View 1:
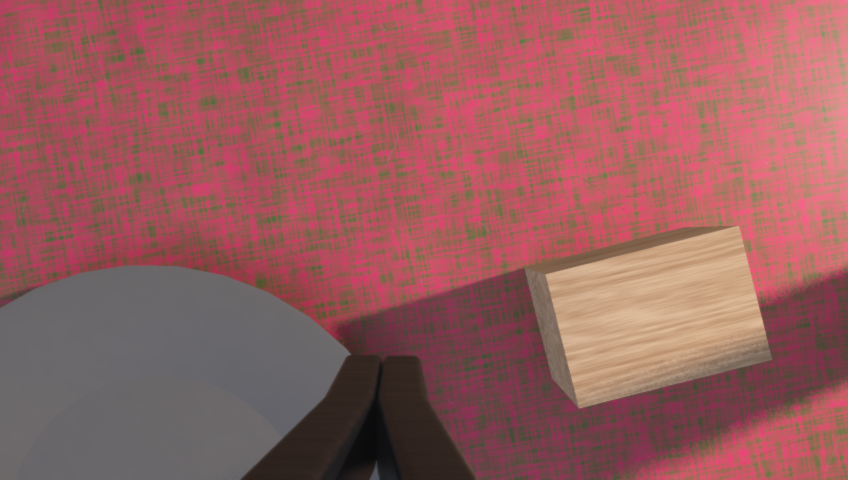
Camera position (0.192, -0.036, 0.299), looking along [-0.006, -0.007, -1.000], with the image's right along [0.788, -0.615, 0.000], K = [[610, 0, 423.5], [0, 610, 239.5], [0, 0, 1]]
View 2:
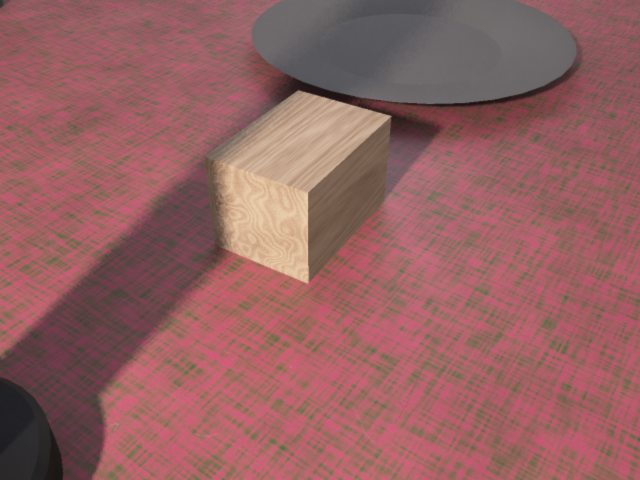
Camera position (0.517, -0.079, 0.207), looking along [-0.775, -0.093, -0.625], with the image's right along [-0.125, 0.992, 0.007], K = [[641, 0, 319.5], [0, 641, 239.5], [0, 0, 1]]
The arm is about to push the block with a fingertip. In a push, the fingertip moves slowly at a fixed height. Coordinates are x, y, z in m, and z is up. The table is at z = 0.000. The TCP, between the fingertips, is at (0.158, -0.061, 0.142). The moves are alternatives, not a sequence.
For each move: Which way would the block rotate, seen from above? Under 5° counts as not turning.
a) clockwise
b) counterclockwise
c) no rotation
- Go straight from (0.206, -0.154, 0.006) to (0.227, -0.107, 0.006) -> a
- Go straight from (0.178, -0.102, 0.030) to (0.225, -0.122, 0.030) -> b
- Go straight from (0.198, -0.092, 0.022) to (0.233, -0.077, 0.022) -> a
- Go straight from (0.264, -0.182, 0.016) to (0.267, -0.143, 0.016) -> b
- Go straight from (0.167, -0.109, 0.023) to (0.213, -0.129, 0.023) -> b
